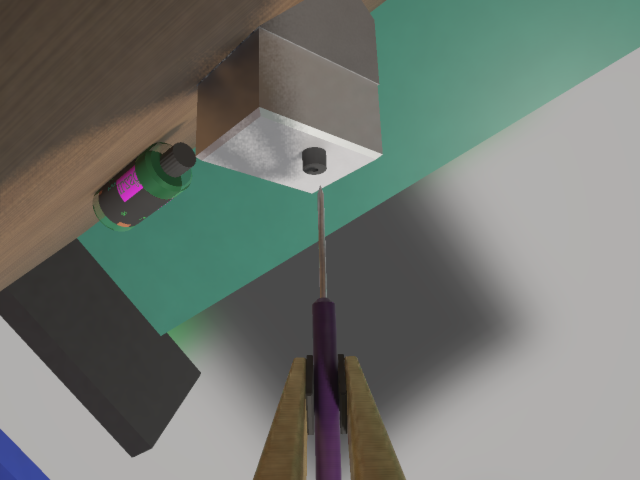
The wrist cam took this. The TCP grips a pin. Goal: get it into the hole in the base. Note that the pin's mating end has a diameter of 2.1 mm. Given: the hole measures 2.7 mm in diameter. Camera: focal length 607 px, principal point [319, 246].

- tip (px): [320, 185]
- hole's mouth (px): [314, 170]
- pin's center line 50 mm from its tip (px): [324, 337]
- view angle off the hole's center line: 64.0°
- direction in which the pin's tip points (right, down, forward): [-0.03, -0.93, 0.36]
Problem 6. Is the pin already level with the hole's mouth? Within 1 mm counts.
no
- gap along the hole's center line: 7.6 mm
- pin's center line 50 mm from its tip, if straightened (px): [325, 338]
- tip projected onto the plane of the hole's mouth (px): [319, 164]
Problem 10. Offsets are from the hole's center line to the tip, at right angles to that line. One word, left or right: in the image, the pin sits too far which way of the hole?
right
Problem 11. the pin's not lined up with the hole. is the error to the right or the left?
to the right
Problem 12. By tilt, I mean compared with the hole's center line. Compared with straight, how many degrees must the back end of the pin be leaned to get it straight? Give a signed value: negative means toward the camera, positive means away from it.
+2.3°
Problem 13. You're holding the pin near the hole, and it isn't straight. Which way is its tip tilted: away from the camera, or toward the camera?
away
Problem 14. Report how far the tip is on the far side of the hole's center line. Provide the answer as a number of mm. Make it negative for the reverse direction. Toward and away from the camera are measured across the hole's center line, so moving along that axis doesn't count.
-3.9
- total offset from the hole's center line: 4.3 mm
